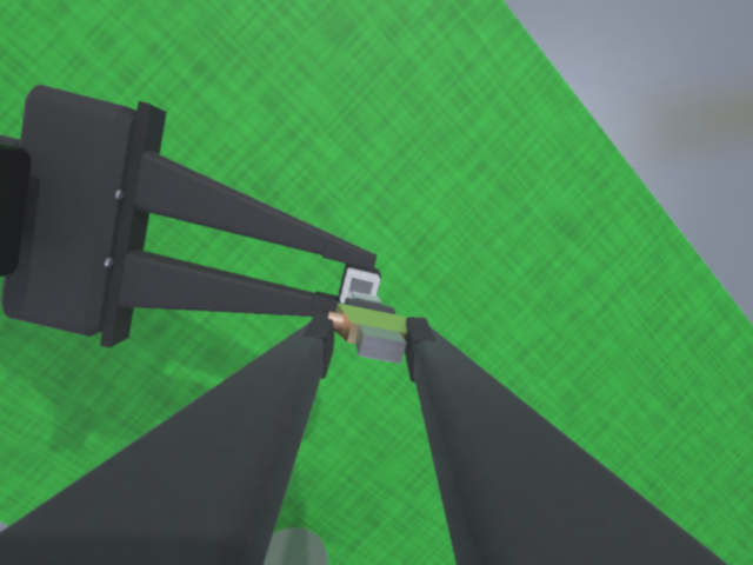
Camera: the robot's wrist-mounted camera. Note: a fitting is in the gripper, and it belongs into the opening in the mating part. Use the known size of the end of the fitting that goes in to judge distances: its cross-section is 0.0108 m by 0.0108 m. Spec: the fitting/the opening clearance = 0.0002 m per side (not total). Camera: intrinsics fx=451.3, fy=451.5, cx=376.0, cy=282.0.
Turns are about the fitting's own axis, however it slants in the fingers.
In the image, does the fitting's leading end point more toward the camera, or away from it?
away
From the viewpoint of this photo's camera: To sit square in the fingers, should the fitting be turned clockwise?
no
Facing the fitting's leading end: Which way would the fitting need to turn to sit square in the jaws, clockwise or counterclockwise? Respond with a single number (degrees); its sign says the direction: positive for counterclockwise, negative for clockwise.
-11
